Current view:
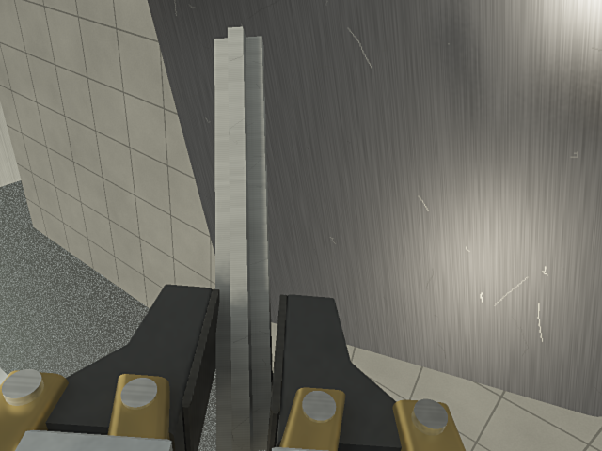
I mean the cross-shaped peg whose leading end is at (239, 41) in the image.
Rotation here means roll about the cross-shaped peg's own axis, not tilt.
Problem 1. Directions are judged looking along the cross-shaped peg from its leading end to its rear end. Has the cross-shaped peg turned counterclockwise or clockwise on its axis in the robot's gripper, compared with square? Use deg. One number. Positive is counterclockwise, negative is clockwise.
-5.1
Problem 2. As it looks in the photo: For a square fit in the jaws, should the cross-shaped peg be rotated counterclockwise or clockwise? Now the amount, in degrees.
5.1 deg clockwise
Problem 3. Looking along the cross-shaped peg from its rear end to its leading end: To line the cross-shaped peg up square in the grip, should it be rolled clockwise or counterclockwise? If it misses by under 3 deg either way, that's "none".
clockwise
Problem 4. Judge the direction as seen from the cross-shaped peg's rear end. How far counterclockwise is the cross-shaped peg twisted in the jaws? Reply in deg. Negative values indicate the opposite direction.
5.1
